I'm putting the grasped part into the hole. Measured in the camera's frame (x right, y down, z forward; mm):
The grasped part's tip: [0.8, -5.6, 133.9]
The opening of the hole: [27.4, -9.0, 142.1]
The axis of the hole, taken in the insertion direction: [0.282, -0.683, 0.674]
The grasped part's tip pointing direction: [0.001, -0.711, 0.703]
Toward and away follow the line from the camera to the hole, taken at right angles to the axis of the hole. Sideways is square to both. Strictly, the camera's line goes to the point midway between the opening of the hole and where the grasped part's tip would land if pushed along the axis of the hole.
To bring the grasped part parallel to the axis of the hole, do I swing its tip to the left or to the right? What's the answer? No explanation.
Right

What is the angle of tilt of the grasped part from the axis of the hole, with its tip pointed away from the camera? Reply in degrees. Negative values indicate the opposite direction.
3

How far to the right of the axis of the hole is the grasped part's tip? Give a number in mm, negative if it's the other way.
-23.6
